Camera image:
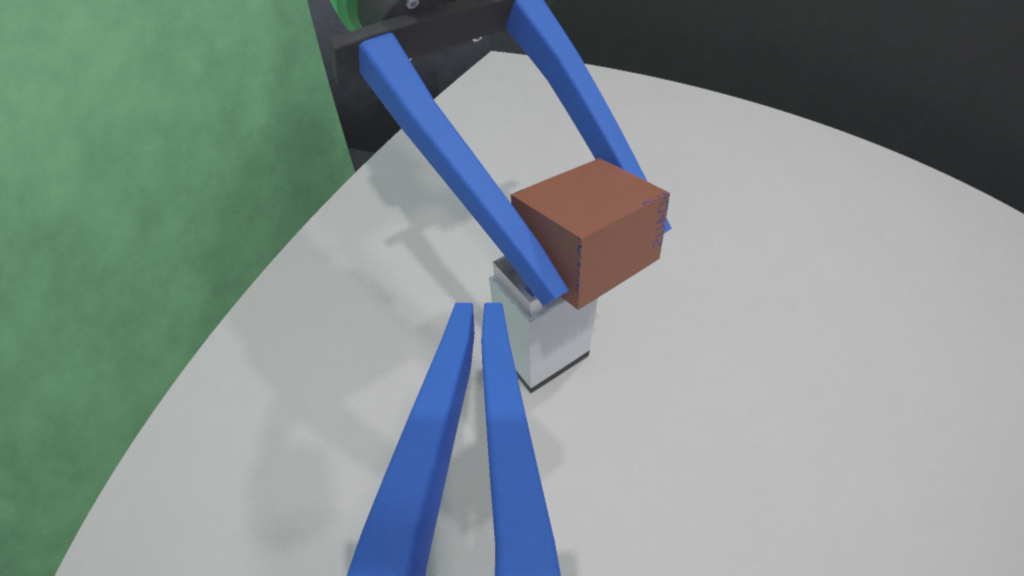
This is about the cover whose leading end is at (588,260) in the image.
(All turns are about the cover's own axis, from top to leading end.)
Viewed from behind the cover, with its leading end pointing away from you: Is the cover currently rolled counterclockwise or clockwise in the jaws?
counterclockwise

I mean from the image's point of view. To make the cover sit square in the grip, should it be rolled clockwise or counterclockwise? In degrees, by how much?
clockwise, 3°

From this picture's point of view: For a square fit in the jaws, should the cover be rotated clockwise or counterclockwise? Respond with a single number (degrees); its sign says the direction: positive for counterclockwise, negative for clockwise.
-3

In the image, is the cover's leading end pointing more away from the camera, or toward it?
away

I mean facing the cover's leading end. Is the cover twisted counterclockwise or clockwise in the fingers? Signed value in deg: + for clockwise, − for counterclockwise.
3
